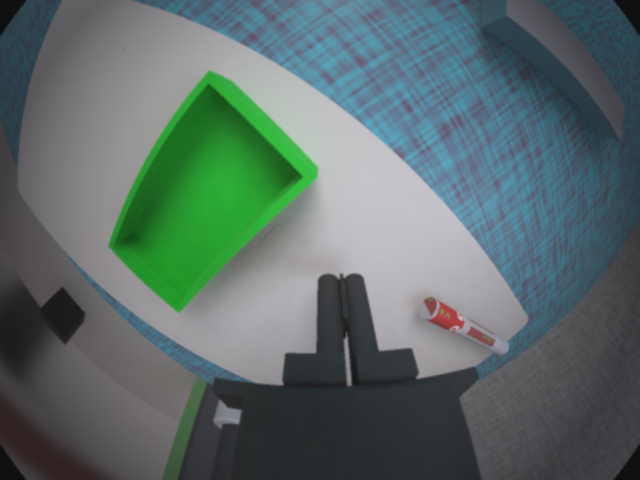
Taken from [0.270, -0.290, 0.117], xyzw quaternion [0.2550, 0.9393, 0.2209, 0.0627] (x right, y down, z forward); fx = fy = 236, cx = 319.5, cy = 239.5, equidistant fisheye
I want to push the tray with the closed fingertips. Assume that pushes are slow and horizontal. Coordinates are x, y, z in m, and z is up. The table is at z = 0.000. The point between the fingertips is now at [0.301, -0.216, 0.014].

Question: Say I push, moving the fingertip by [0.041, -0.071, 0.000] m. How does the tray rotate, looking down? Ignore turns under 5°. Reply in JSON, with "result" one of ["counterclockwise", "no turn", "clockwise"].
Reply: {"result": "no turn"}
